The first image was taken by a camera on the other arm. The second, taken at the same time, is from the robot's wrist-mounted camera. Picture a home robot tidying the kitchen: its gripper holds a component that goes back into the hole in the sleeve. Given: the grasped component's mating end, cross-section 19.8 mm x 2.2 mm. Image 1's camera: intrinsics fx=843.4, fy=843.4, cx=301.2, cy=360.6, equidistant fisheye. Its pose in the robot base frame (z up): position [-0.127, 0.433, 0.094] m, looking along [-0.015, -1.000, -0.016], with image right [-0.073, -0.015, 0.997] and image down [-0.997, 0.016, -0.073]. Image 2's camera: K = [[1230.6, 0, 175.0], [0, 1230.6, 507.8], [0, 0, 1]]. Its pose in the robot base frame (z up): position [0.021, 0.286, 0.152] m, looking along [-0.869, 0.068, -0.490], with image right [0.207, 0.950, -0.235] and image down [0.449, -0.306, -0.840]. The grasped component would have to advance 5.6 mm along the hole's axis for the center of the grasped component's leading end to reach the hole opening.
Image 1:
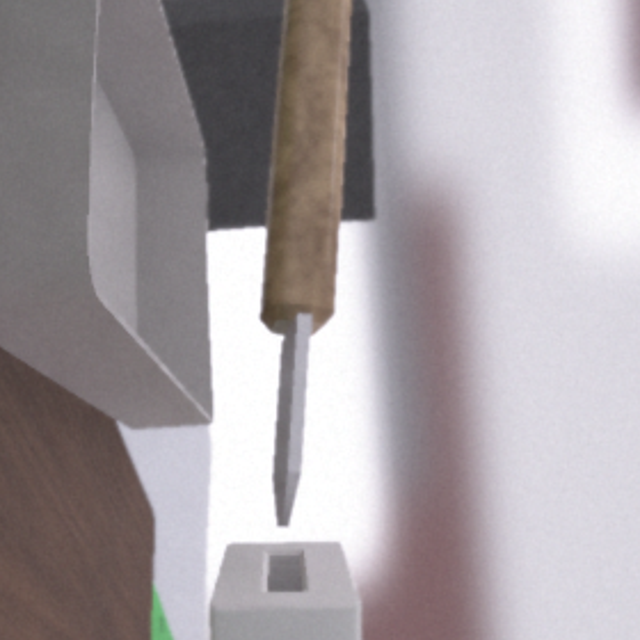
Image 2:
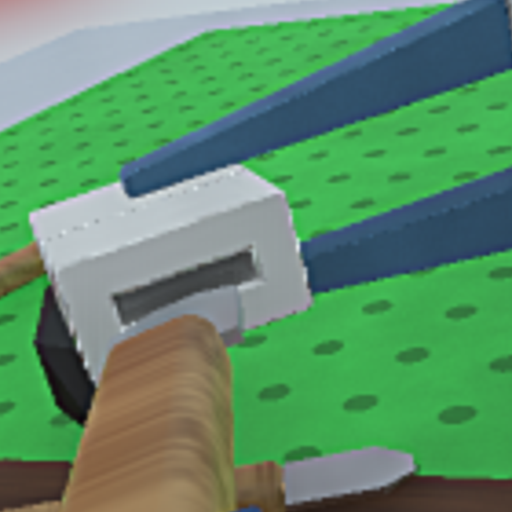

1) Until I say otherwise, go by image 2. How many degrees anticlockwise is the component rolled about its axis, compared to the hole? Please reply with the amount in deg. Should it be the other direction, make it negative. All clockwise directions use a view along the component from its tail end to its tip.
7
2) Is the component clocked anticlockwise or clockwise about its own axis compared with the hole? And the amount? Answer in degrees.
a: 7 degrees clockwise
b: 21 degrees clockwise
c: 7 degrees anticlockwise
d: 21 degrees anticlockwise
c
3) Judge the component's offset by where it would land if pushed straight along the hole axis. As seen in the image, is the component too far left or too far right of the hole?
Too far left
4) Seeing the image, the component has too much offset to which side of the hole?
The left
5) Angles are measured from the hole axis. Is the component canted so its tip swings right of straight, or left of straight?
Right
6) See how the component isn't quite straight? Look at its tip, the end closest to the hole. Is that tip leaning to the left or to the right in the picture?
Right
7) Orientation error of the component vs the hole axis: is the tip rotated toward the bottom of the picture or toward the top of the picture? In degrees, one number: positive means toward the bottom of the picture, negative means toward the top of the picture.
1
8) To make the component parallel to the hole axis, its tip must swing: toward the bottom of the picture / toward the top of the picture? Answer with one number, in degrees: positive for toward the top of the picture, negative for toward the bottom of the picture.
1
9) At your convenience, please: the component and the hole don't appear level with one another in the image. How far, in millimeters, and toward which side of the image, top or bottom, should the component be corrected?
Toward the top, 1.0 mm
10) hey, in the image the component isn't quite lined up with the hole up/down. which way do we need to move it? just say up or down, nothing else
up
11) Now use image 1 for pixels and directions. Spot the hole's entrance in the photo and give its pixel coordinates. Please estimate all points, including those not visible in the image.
[284, 568]
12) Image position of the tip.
[282, 528]
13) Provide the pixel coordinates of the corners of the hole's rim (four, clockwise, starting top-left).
[268, 551], [299, 550], [302, 589], [266, 590]
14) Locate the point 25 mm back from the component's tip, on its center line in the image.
[292, 365]
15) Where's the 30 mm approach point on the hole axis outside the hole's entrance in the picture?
[280, 366]
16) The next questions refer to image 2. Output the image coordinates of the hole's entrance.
[187, 289]
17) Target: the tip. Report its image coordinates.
[177, 305]
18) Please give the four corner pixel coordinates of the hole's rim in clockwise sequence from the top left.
[113, 298], [251, 250], [259, 279], [123, 328]
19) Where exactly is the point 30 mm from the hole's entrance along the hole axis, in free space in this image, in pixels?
[233, 343]
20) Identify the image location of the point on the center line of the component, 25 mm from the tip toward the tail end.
[170, 351]
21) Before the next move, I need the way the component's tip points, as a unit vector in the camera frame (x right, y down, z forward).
[0.03, -0.39, 0.92]
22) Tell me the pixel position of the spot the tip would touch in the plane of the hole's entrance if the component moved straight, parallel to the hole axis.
[169, 296]
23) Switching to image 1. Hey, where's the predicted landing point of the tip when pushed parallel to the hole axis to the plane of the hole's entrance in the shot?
[283, 564]
